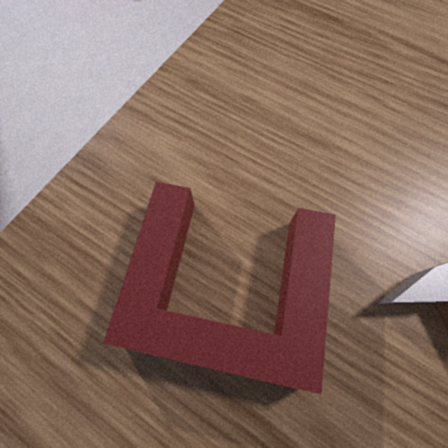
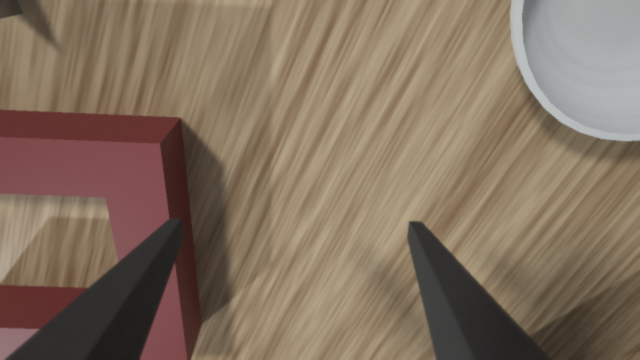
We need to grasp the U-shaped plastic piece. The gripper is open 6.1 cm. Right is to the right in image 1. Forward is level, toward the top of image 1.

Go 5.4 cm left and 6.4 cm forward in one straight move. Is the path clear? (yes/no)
yes
